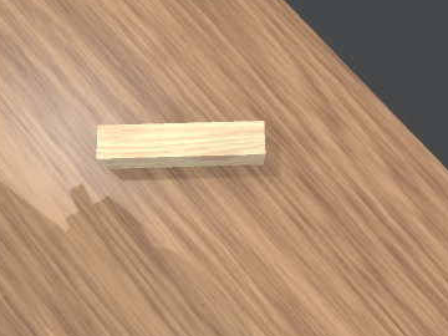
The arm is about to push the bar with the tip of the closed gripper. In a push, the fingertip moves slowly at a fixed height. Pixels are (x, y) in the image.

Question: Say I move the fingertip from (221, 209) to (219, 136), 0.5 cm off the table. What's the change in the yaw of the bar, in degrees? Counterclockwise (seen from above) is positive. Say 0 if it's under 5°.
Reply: 35
